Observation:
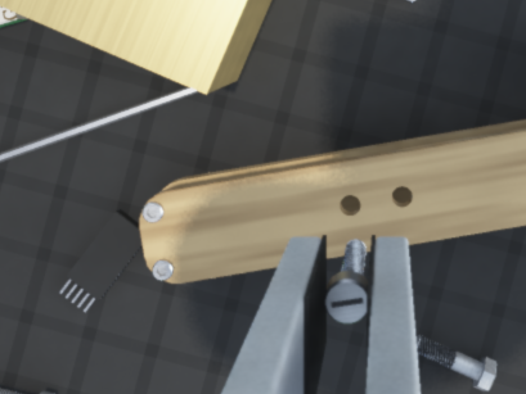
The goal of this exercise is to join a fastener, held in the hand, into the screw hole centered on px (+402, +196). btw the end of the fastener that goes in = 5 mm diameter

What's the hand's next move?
Swing the fastener's tail end 6° up in the image, pivoting on its tip. Shift the fastener 11.8 mm right and 1.7 mm down in the image. Then guide it straight in.
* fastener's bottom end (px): (355, 248)
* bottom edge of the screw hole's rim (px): (402, 207)
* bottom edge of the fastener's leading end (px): (356, 258)
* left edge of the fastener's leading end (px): (345, 248)
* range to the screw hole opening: 23.8 cm
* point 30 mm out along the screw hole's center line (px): (404, 224)
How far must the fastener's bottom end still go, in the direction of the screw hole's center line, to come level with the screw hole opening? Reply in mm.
Hard to tell from nearly end-on: roughly 43 to 68 mm. A look from the side would settle it.
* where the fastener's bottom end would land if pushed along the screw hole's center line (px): (364, 191)
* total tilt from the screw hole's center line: 6°
